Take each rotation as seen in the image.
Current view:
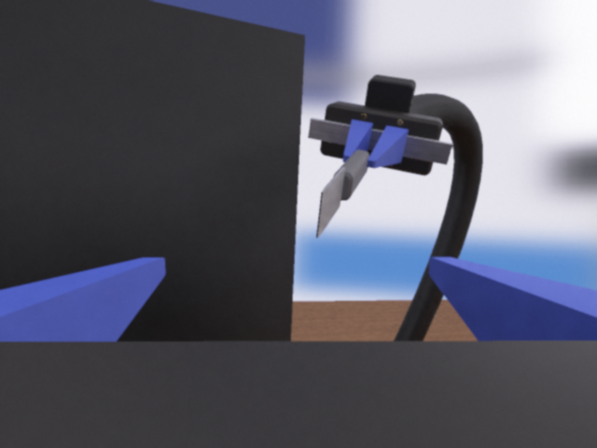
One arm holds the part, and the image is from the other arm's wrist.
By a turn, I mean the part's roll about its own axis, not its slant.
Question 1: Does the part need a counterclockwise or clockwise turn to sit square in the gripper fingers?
Clockwise
